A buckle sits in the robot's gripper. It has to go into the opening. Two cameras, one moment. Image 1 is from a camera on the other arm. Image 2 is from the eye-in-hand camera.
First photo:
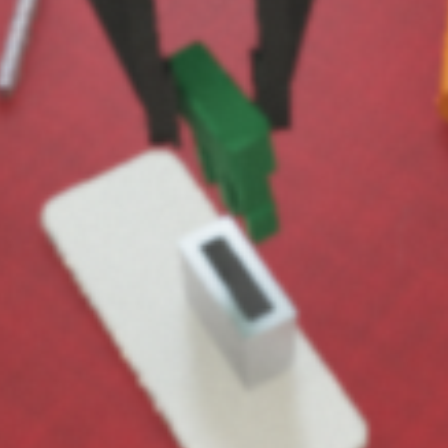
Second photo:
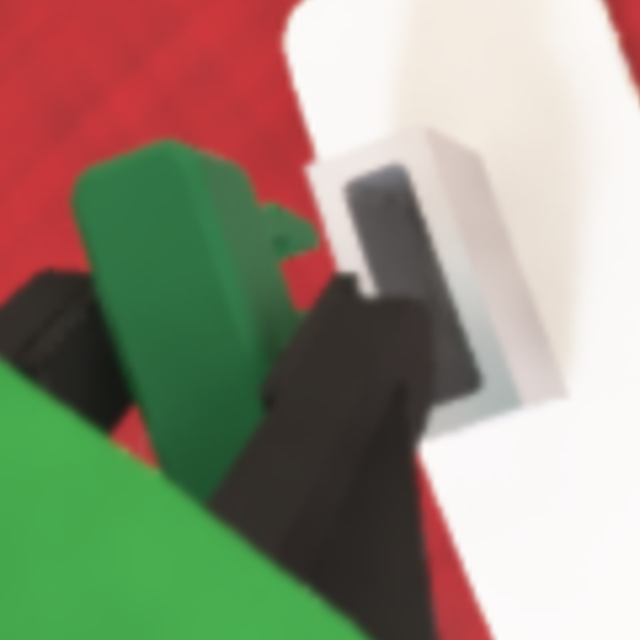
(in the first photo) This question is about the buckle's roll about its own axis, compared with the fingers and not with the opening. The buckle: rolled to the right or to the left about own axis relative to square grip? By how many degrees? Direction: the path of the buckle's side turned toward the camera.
23 degrees right
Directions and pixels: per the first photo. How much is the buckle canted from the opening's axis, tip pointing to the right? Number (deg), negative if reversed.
7
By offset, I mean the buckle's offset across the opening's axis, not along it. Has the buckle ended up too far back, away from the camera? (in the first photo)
Yes
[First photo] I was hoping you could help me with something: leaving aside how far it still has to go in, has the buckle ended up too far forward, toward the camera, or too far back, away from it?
back
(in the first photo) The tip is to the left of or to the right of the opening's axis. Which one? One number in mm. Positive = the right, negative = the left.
2
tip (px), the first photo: (242, 205)
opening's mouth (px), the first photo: (236, 277)
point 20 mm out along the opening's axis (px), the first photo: (233, 226)
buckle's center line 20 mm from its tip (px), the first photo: (227, 147)
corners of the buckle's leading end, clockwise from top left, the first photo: (203, 180), (229, 164), (281, 230), (254, 247)
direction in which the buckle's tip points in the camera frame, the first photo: [0.15, 0.38, 0.91]
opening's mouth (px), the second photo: (410, 285)
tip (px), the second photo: (320, 348)
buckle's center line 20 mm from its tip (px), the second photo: (259, 353)
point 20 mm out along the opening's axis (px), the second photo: (345, 275)
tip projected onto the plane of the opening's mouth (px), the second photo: (382, 348)
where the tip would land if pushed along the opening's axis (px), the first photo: (244, 251)
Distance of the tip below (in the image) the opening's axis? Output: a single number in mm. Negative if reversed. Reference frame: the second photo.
7
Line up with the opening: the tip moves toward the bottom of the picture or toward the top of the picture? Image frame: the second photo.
up
